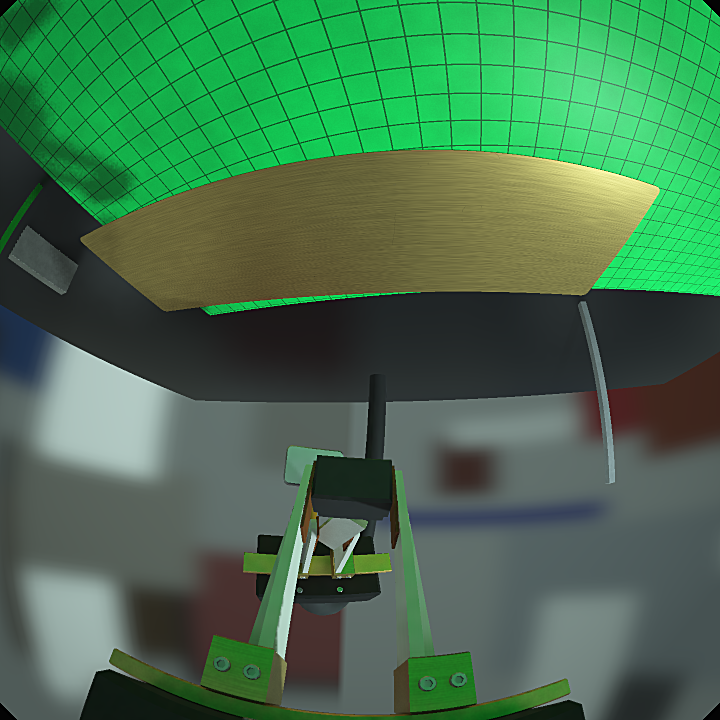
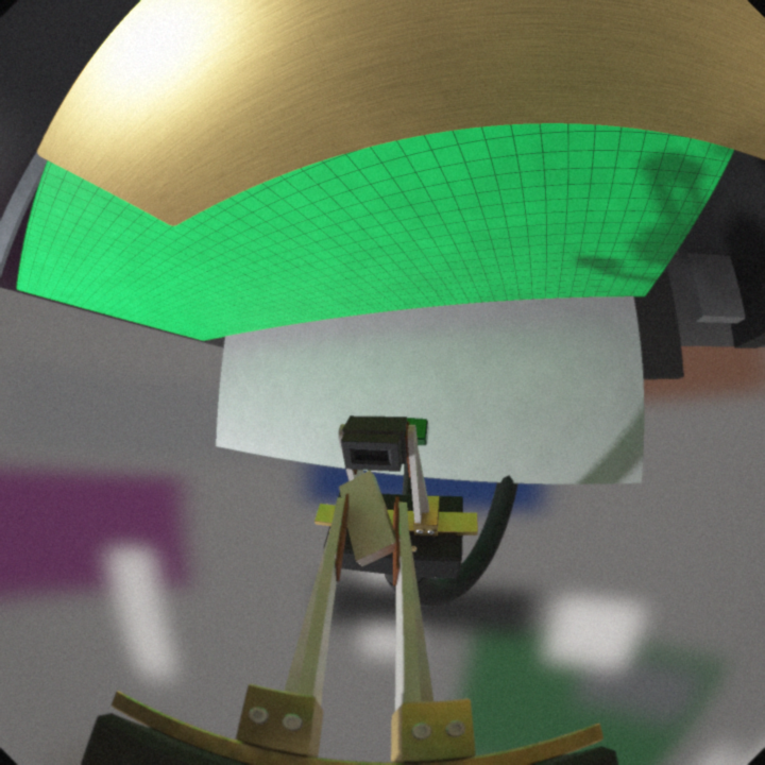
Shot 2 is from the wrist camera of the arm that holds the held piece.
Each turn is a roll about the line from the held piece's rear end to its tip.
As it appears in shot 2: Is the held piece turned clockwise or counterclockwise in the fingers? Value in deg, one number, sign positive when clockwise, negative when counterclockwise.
-30.8
